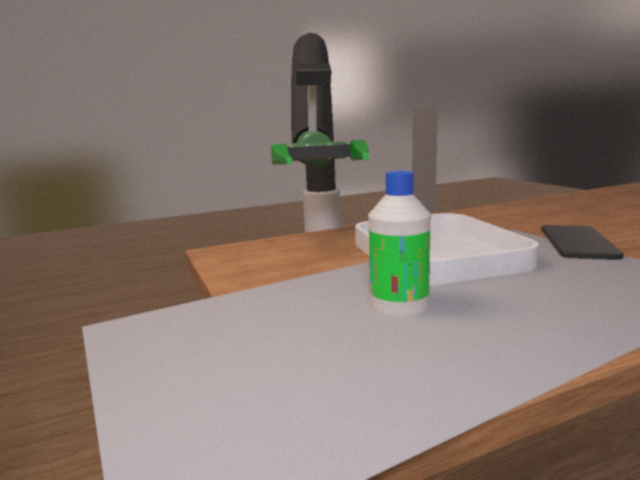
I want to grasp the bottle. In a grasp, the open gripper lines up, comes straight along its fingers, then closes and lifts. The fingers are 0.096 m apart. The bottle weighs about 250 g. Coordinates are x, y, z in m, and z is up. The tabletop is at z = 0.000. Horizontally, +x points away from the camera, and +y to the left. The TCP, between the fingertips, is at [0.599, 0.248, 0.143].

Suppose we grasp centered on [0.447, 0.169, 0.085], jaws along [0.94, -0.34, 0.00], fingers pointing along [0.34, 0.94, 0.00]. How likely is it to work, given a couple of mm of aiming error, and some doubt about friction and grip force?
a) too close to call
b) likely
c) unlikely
a
